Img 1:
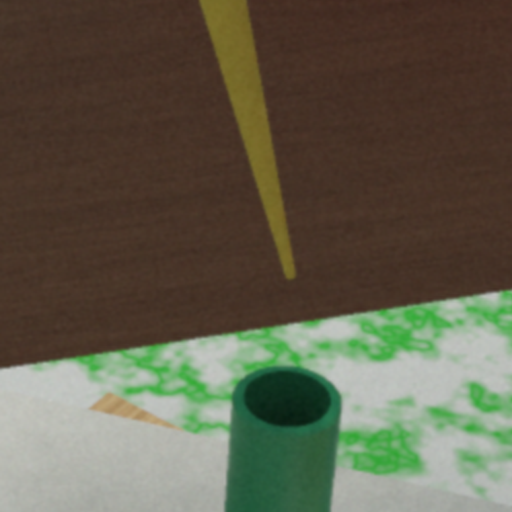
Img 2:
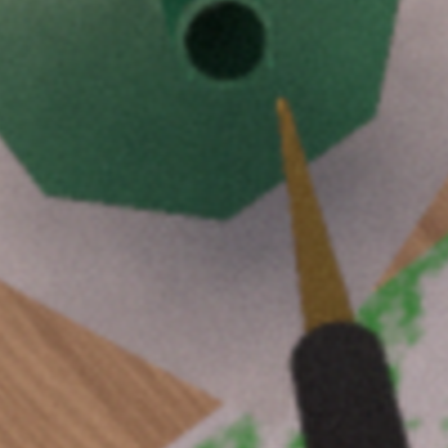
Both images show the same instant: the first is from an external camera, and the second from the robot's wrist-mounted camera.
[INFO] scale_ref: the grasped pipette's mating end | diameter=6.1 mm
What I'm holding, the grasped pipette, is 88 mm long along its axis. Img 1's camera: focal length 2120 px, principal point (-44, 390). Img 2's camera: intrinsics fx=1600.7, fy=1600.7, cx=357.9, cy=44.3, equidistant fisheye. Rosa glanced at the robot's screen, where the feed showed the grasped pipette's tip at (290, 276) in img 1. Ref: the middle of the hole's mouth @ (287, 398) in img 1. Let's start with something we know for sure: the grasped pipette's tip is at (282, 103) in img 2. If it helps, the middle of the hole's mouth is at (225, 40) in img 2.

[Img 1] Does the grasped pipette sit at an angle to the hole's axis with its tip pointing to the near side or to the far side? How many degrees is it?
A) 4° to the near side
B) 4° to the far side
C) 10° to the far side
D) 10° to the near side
B
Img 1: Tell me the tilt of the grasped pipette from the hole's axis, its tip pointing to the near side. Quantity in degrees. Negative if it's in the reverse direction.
-4
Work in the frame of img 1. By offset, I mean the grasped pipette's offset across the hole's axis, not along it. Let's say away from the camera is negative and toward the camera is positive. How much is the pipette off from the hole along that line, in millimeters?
+5.7 mm
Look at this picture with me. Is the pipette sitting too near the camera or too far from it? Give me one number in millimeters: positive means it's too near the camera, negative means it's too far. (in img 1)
+5.7 mm
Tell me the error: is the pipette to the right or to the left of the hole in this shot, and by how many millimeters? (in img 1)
To the left, 0.9 millimeters
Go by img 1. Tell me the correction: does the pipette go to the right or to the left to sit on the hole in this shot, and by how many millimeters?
To the right, 0.9 millimeters
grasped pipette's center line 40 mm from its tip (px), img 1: (229, 25)
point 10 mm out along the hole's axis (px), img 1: (292, 343)
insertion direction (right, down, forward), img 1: [0.03, 0.76, 0.65]
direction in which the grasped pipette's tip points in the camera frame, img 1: [0.28, 0.71, 0.65]
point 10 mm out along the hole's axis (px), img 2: (232, 55)
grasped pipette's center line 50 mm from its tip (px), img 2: (331, 334)
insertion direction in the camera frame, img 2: [-0.17, -0.21, 0.96]
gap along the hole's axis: 26.0 mm
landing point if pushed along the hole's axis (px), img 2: (259, 59)
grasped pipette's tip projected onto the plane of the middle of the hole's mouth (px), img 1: (277, 424)
